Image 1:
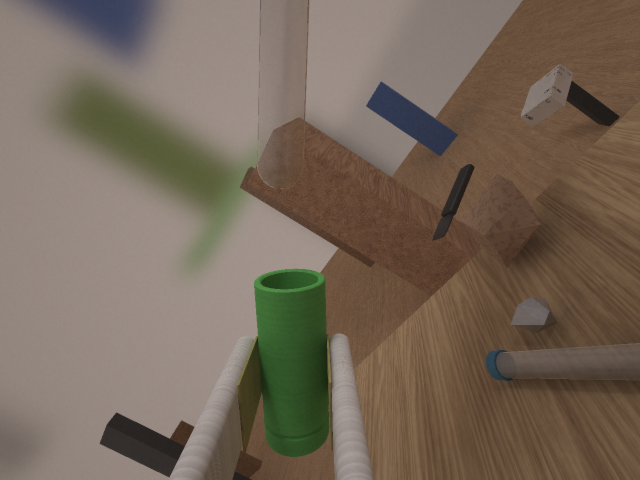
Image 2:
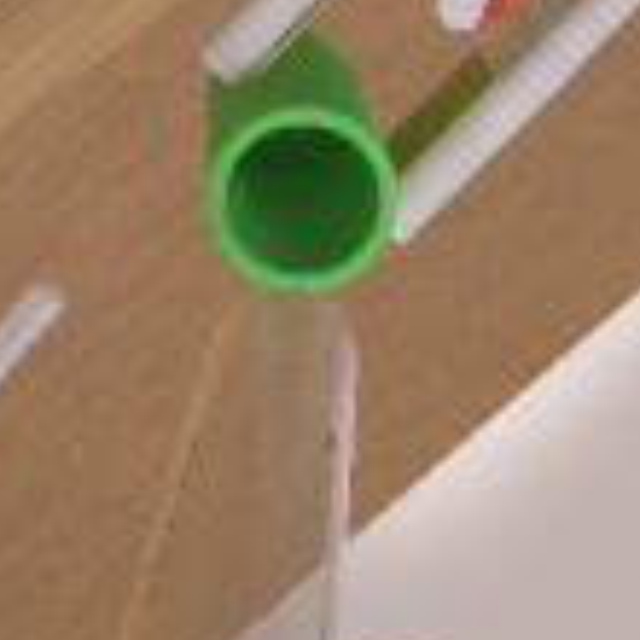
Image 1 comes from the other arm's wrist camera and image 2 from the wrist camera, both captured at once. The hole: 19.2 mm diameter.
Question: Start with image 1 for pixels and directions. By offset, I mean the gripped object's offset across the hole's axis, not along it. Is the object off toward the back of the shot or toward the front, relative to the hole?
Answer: Toward the back
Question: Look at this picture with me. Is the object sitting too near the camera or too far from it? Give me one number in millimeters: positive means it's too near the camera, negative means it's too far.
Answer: -7 mm
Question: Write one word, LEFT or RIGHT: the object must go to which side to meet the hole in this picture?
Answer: RIGHT
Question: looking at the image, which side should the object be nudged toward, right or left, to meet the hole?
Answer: right
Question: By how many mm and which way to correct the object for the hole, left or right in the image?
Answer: 2 mm right
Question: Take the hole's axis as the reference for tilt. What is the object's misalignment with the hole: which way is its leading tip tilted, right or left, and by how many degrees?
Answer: Left, 5 degrees
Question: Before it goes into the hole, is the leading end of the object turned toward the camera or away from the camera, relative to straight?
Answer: toward
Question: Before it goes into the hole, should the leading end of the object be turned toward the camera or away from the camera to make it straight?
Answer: away
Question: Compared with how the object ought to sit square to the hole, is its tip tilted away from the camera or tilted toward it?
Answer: Toward it
